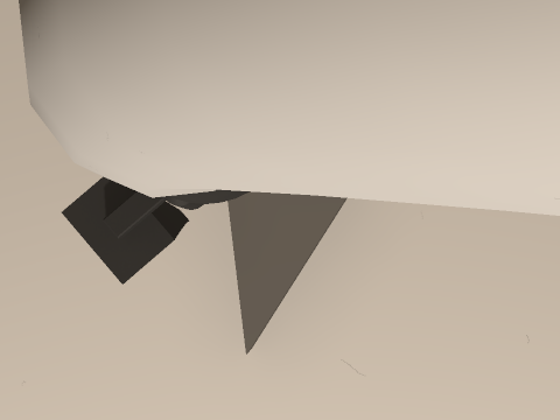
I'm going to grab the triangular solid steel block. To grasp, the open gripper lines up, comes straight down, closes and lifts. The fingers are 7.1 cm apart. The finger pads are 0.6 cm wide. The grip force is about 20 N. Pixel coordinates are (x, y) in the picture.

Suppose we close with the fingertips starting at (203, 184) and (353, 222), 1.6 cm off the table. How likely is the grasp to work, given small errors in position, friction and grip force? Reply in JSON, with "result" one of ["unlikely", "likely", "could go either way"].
{"result": "could go either way"}
